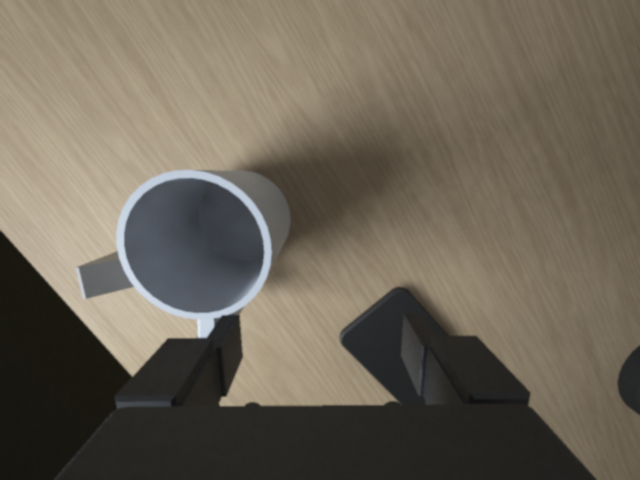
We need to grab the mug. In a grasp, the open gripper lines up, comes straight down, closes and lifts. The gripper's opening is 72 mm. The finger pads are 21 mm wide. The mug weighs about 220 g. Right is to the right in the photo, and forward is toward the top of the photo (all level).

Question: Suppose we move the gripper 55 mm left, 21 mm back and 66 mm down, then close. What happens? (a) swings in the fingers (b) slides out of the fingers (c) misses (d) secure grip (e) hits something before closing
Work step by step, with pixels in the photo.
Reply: Open fingertips: [188, 310] and [294, 309]
Their height above the table: 49 mm
Way in: clear.
The fingers overlap it by 33 mm from their tips.
Width at the pads: 12 mm
Once gripped, the pads press on it head-on.
Weight: about 220 g
Center of mass: [227, 237], 53 mm horizontally from the middle of where it's gripped
The pads can hold that.
Answer: d
